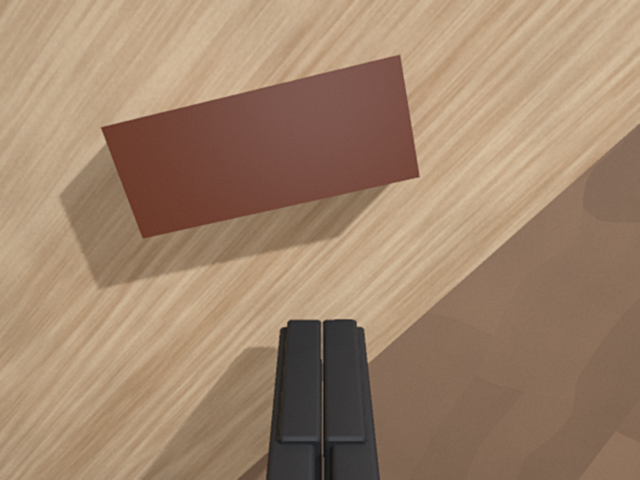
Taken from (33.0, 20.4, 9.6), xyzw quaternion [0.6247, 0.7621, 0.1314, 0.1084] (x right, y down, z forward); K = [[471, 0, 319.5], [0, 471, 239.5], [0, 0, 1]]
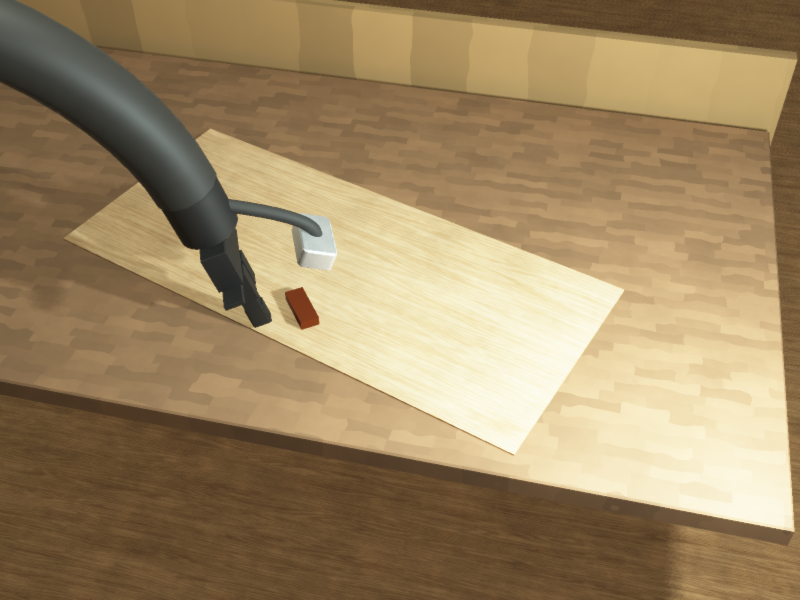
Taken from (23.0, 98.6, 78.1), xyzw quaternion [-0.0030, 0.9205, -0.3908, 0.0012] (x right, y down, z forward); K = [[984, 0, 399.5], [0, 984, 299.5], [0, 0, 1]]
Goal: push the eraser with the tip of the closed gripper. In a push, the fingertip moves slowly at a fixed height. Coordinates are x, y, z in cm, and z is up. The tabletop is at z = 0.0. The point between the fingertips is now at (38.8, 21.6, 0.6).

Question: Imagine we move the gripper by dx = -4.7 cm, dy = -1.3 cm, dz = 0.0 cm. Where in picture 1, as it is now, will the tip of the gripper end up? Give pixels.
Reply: (305, 133)

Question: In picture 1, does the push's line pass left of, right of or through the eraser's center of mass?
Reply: Right of it

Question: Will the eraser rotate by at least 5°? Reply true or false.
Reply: true
